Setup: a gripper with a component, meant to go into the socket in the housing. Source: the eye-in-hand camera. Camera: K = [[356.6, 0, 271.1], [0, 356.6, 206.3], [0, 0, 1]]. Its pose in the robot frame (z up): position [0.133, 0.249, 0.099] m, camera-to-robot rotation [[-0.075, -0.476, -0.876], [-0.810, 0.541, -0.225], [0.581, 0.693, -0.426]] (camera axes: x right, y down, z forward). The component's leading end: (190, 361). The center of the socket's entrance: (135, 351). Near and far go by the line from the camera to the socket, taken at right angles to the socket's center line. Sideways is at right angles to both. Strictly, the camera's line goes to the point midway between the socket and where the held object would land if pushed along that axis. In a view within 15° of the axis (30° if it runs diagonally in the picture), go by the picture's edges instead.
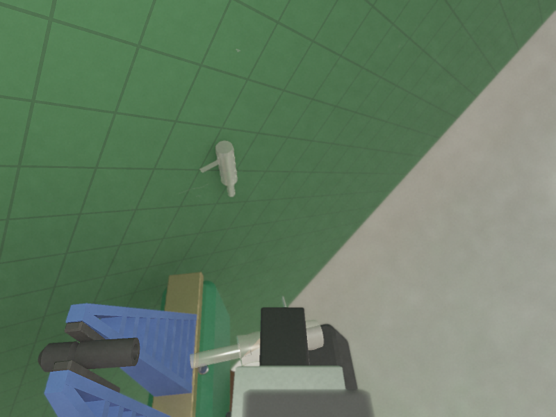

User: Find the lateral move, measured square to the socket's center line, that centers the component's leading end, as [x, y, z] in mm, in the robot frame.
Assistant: [0.6, -1.8, -2.8]
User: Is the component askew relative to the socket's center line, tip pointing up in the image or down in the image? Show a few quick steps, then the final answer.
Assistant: Tip at (190, 361)
30 mm back along its center line: (298, 337)
If it were straight, that would be at (303, 353)
The difference has a component of 16.6 px up in the image
At about 3.9 px/mm, that's 16.6 / 3.9 = 4.3 mm
Its tail end leans asin(4.3 / 30) = 8° that way, so its tip points down in the image
=> Down
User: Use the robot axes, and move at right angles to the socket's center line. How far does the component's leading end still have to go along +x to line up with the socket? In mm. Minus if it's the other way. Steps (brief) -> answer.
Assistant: Move down in the image ≈ -3.3 mm, along [-0.12, 0.53, 0.84]
Move farther from the camera ≈ -0.2 mm, along [-0.99, 0.02, -0.16]
x: -3.3 × -0.12 + -0.2 × -0.99 = 0.6 mm
=> 0.6
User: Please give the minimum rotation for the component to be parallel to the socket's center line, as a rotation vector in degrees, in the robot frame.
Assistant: [-9, 4, 5]
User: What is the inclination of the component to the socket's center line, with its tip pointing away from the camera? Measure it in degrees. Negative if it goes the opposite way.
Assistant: -7
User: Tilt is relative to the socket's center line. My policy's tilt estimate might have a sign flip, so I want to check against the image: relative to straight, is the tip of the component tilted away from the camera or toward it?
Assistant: The tip is tilted toward the camera.
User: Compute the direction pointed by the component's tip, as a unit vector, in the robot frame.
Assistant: [0.20, 0.90, -0.38]
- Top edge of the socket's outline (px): (136, 343)
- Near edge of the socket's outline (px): (133, 351)
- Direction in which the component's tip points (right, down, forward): [-0.97, 0.13, -0.22]
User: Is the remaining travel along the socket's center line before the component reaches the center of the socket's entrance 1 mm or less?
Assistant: No
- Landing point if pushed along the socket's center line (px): (134, 365)
